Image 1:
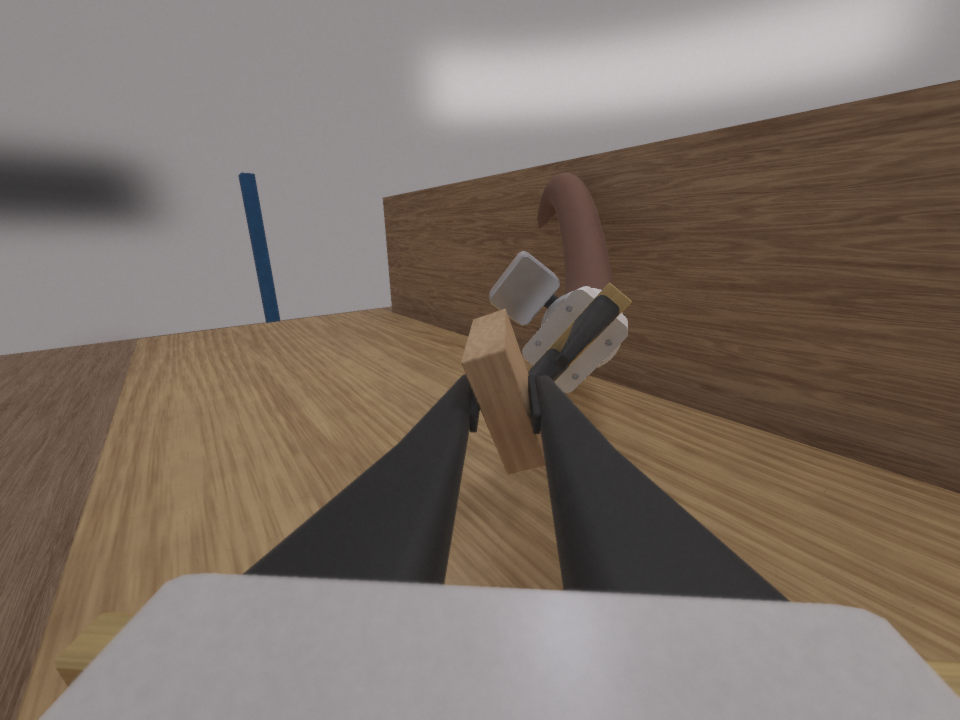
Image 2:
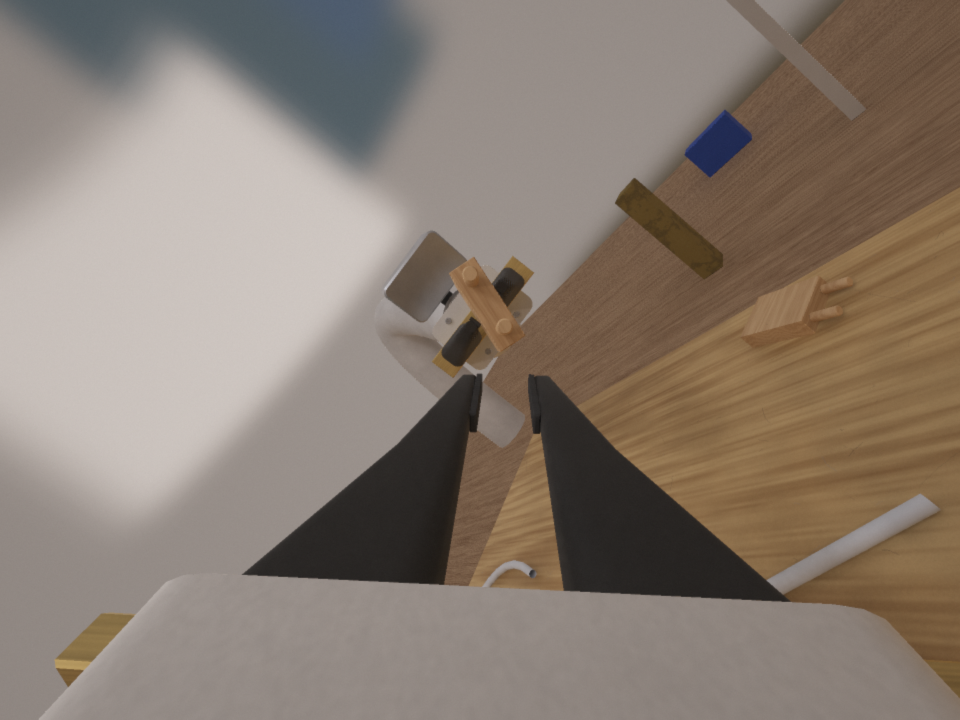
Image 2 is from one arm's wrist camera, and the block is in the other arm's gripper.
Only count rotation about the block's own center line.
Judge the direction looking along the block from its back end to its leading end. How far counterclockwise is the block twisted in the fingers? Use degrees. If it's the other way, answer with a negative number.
+19
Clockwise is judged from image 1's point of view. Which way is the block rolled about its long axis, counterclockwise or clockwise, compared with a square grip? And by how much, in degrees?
counterclockwise, 19 degrees
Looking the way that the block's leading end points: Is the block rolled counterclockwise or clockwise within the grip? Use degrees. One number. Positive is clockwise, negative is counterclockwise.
-19
